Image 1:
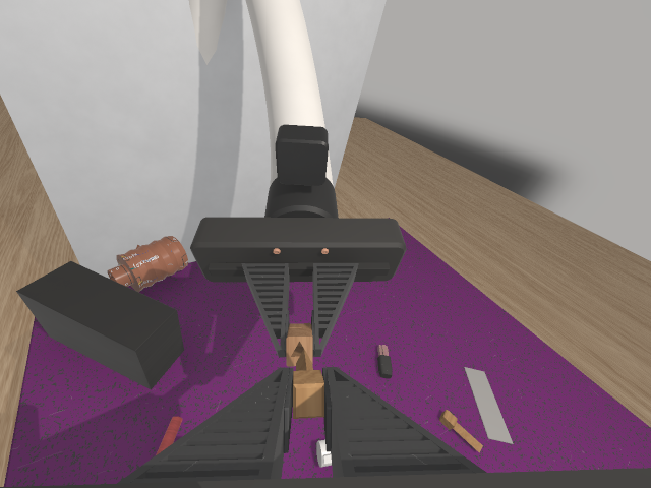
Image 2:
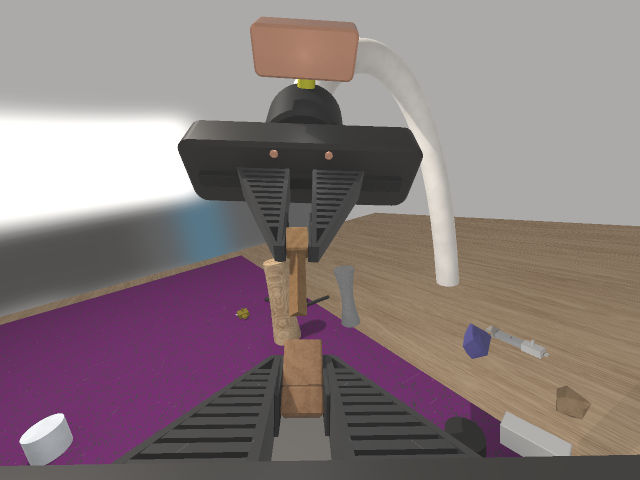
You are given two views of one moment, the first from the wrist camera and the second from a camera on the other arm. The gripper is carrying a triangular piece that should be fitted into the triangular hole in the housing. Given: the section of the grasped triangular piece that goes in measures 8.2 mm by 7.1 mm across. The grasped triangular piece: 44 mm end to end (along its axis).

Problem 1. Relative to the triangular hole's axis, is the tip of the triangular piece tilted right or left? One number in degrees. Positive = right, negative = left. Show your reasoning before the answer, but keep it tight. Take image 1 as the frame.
Tip at x=304, y=357
30 mm back along its center line: x=307, y=384
If it were straight, that would be at x=303, y=391
The difference has a component of 2.9 px right
At about 2.52 px/mm, that's 2.9 / 2.52 = 1.2 mm
Its rear end leans asin(1.2 / 30) = 2° that way, so its tip points left
Answer: -2
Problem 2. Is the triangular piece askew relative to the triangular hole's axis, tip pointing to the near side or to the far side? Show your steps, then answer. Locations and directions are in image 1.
If it were straight, the triangular piece would be seen about 23° from end-on
It's seen about 18° from end-on
Its rear end leans 23 - 18 = 5° to the near side, so its tip points to the far side
Answer: far side
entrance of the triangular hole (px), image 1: x=299, y=351
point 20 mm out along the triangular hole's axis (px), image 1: x=298, y=368
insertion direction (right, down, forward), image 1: [-0.06, 0.05, 1.00]
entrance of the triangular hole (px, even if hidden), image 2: x=303, y=344
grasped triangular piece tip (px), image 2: x=298, y=314
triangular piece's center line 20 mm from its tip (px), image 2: x=297, y=272
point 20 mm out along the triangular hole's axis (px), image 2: x=303, y=299
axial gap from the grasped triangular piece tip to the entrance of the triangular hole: 12.1 mm
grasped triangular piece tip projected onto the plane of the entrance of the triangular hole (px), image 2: x=297, y=343
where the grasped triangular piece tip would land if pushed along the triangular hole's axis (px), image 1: x=304, y=348
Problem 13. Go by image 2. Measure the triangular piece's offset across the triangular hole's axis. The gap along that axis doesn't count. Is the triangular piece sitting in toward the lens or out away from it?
in
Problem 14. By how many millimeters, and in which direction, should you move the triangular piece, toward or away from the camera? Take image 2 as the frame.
1.5 mm away from the camera
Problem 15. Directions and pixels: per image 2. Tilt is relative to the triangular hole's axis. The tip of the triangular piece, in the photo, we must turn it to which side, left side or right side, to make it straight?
left
